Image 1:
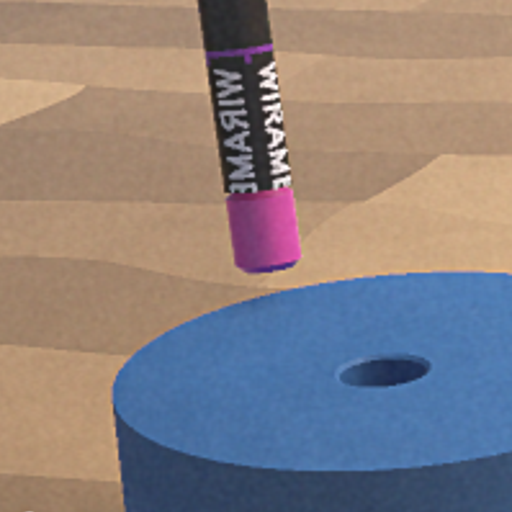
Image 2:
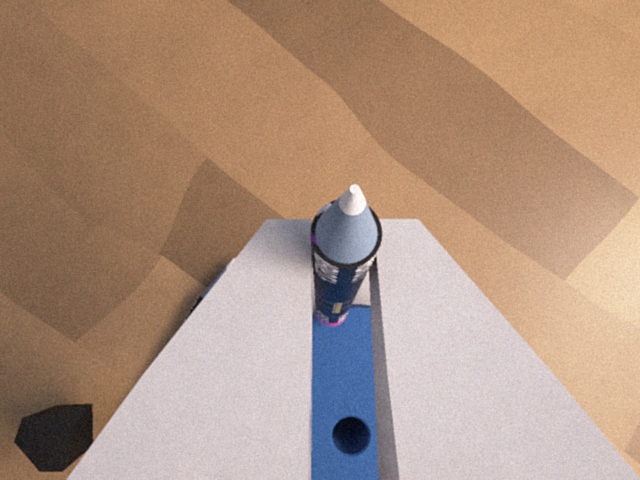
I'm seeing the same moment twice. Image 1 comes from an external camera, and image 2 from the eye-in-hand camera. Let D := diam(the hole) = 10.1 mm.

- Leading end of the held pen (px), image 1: (269, 268)
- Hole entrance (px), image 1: (383, 370)
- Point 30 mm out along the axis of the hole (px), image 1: (363, 119)
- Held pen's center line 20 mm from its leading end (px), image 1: (247, 111)
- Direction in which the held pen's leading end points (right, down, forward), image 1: [0.10, 0.98, 0.17]
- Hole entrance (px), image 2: (350, 436)
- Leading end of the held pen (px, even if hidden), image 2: (331, 311)
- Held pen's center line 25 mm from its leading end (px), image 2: (333, 299)
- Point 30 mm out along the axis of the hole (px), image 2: (360, 474)
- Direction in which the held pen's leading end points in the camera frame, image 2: [0.00, 0.23, 0.97]
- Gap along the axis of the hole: 3.3 mm
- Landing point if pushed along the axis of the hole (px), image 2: (330, 310)
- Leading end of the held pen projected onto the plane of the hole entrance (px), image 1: (271, 292)
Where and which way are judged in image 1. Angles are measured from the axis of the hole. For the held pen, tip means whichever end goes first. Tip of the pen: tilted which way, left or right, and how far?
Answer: 3° to the right
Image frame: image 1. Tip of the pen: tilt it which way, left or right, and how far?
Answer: 3° to the left
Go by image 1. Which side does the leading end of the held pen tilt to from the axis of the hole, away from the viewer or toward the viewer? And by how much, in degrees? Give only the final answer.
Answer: Toward, 9°
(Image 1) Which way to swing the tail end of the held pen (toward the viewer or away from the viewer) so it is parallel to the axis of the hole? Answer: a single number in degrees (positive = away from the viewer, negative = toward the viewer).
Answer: -9
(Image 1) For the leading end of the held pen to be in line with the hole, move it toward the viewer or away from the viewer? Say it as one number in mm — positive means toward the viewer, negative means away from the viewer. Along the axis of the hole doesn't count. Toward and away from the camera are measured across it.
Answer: 31.9
